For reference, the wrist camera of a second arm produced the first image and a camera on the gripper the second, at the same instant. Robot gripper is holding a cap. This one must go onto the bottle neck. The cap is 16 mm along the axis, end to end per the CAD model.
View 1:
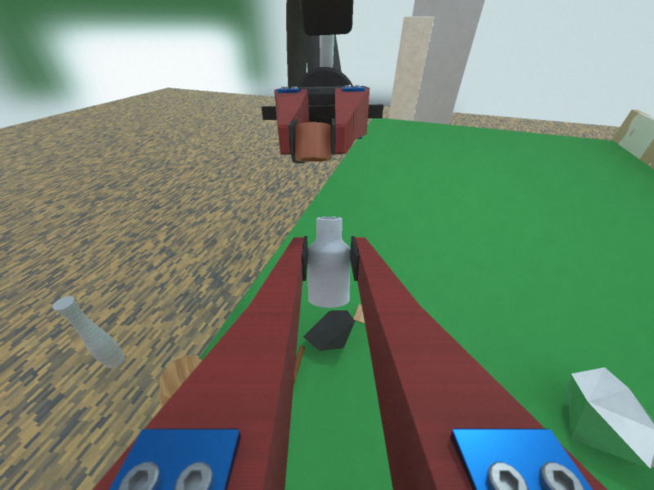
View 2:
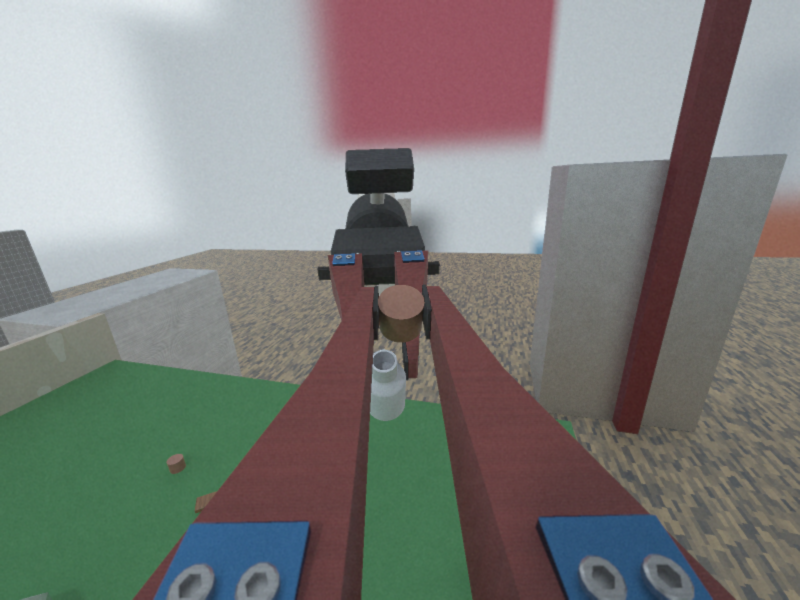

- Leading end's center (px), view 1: (313, 159)
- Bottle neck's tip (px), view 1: (329, 218)
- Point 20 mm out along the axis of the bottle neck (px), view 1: (329, 179)
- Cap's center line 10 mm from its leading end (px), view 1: (313, 139)
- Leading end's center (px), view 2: (400, 325)
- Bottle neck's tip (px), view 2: (383, 360)
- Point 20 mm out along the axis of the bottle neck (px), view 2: (382, 336)
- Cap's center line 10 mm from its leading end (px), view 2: (400, 310)
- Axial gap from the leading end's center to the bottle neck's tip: 29.7 mm
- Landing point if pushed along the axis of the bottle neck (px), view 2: (400, 362)
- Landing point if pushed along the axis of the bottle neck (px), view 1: (313, 217)
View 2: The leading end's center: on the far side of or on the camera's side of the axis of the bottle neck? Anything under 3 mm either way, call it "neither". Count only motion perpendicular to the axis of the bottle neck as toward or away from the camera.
neither
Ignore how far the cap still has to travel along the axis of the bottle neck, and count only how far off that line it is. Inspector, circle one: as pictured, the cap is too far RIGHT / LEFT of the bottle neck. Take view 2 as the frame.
Right
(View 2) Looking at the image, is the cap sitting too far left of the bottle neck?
No
